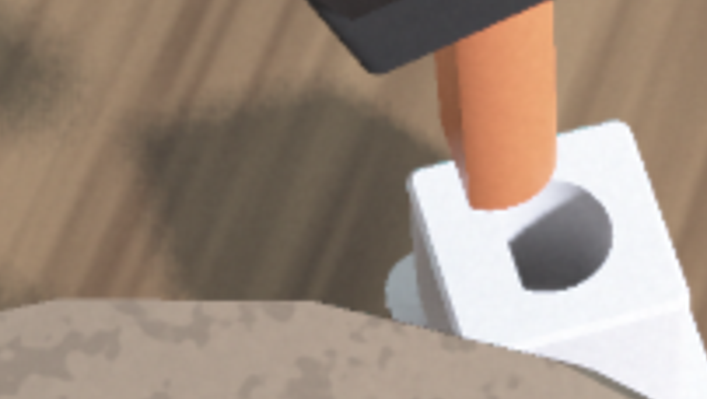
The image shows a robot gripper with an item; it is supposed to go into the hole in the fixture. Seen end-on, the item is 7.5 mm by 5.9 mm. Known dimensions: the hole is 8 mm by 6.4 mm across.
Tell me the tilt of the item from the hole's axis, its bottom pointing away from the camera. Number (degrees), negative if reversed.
0.0
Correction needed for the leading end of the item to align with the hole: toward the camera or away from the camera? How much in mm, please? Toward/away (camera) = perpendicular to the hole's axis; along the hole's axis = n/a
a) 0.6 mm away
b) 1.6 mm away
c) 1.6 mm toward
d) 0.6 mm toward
b
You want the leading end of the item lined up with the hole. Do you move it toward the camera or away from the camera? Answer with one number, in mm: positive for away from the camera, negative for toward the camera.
1.6
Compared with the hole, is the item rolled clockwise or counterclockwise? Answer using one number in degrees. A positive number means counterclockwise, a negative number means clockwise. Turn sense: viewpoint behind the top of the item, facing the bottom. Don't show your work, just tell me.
0.0
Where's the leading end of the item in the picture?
(491, 154)
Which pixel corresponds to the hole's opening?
(546, 235)
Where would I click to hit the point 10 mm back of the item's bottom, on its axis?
(484, 54)
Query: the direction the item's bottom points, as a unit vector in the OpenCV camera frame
[-0.07, 0.52, 0.85]
